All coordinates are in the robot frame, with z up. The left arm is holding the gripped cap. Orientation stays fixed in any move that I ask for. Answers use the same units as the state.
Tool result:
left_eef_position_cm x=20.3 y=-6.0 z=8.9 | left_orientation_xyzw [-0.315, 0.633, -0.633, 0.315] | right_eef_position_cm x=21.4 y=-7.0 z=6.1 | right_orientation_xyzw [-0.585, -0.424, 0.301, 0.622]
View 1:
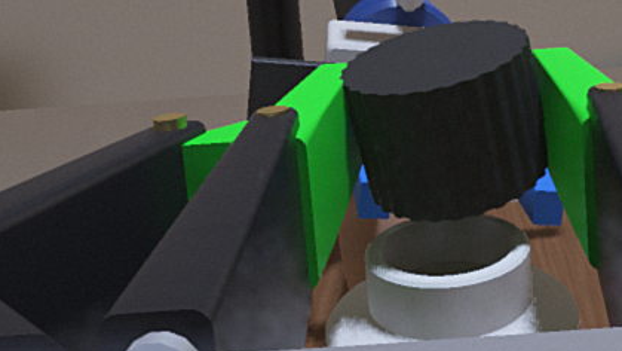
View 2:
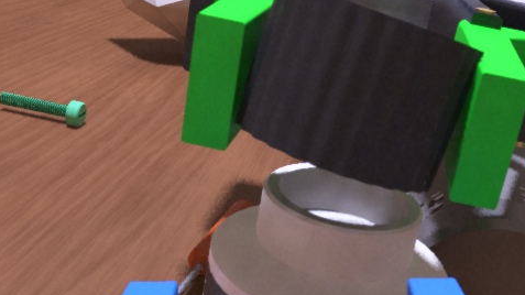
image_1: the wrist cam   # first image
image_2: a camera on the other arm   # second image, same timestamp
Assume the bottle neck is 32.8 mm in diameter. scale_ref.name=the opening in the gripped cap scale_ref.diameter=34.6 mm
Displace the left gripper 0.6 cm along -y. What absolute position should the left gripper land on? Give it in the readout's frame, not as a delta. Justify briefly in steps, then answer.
Now at x=20.3 y=-6.0 z=8.9
Move by x=0.0 y=-0.6 z=0.0
x: 20.3 + 0.0 = 20.3
y: -6.0 - 0.6 = -6.6
z: 8.9 + 0.0 = 8.9
Final answer: x=20.3 y=-6.6 z=8.9
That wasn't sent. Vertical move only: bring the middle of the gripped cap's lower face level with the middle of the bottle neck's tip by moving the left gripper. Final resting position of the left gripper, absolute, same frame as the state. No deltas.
x=20.3 y=-6.0 z=7.7
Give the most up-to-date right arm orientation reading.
[-0.585, -0.424, 0.301, 0.622]
